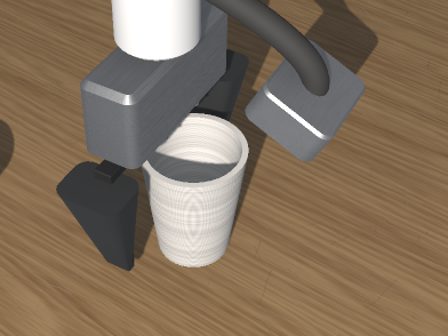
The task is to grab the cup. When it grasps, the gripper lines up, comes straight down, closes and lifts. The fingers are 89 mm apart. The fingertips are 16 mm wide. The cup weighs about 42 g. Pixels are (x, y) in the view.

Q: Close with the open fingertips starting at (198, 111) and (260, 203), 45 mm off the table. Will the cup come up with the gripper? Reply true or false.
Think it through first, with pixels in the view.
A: Way in: clear.
The fingers overlap it by 31 mm from their tips.
They only catch its edge, so the first finger pushes it aside.
Answer: false
